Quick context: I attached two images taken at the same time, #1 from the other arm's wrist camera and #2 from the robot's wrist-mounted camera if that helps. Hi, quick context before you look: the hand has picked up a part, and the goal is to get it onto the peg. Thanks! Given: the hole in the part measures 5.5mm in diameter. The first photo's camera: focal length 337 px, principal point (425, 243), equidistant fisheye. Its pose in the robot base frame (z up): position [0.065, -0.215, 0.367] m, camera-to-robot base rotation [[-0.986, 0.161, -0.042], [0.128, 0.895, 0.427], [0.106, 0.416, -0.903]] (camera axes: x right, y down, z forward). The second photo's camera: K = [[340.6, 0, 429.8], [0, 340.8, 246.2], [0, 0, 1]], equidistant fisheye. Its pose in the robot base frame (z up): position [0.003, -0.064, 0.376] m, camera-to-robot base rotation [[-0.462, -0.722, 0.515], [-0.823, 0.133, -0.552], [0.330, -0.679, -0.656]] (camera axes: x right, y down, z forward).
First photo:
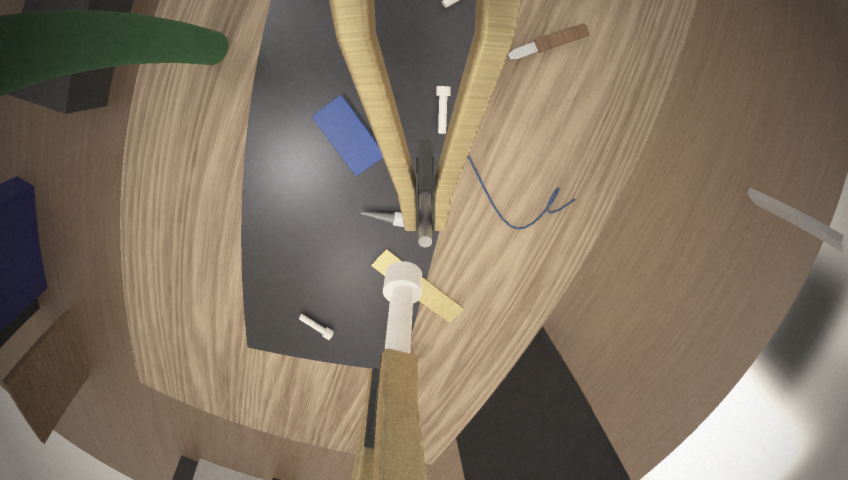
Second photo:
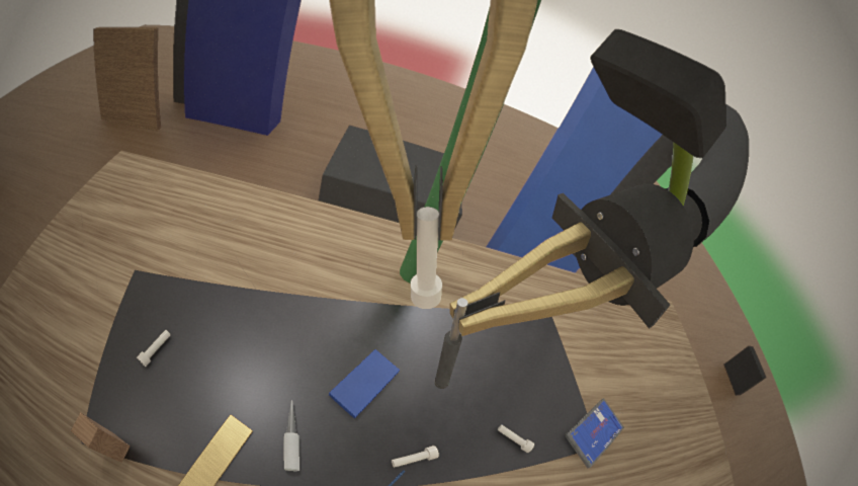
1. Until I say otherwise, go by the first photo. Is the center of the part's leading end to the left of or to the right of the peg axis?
Left
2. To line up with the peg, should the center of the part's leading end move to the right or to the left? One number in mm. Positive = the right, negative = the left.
7.7
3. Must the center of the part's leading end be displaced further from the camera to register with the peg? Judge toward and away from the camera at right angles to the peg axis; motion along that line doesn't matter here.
No
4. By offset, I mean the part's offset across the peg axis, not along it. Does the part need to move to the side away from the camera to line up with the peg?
No
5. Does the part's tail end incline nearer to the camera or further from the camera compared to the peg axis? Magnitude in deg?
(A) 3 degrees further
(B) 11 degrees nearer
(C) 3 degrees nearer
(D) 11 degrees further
A
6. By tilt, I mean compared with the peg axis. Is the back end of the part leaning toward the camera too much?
No
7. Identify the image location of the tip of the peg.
(425, 241)
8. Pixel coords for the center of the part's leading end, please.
(403, 274)
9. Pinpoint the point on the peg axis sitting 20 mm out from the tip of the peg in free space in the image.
(425, 280)
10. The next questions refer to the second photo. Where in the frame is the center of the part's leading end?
(426, 297)
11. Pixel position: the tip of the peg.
(462, 302)
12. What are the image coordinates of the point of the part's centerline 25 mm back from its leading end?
(426, 261)
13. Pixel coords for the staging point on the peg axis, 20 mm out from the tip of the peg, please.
(469, 274)
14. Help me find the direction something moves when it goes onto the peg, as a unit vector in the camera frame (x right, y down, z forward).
[-0.08, 0.72, 0.69]
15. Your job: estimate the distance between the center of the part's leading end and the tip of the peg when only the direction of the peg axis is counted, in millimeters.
0.6
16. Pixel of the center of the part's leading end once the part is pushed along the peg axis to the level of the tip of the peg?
(426, 297)
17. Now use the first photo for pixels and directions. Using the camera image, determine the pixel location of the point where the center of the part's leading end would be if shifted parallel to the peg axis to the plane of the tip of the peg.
(403, 273)
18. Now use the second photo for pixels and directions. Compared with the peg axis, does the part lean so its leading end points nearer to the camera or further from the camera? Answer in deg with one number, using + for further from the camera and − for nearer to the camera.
1
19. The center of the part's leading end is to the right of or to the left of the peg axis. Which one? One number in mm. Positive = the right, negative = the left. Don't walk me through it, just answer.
-17.8
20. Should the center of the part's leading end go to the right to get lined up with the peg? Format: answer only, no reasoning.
Yes
